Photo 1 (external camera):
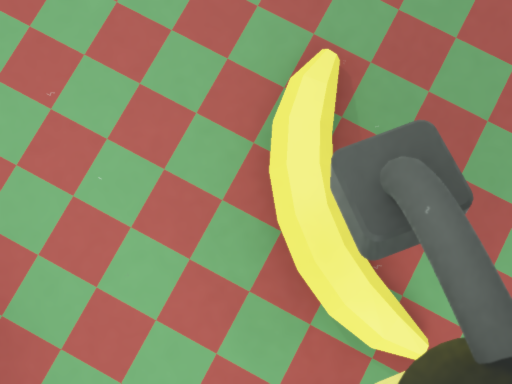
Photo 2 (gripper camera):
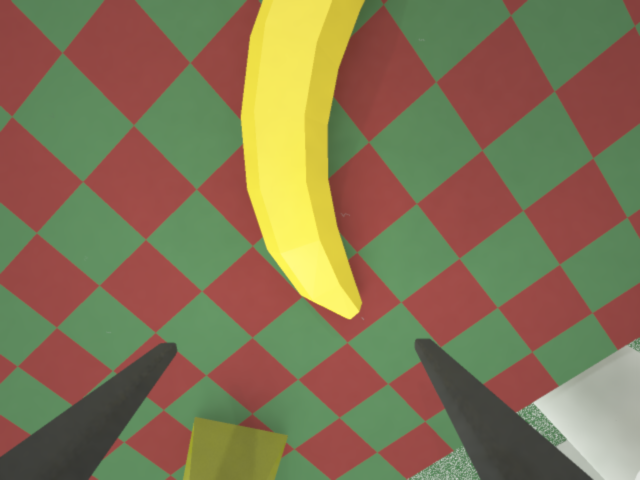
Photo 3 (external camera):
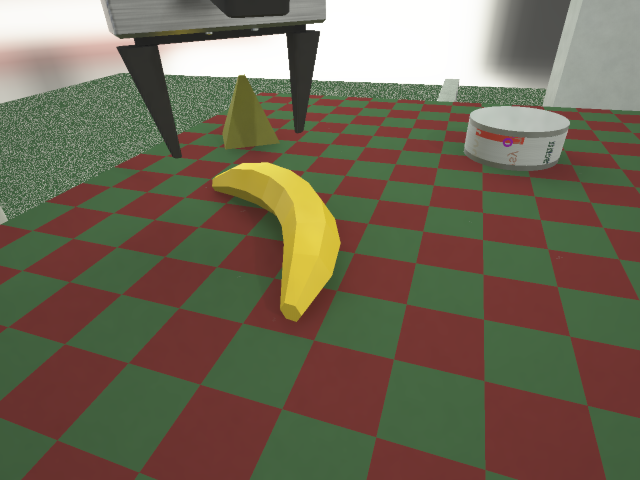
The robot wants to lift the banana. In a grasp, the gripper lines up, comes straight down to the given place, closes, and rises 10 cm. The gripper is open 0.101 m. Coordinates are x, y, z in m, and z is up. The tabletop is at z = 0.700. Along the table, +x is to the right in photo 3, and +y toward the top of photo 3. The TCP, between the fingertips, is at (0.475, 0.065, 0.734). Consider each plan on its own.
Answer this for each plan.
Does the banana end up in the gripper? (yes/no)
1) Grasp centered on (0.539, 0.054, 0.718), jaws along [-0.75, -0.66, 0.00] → no
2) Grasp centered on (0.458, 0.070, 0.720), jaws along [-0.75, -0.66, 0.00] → no
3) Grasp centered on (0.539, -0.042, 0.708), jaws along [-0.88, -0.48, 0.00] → yes
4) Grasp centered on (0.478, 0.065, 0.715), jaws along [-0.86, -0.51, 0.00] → no
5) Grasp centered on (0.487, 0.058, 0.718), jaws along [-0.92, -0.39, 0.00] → no
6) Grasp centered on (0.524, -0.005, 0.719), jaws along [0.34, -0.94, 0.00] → no
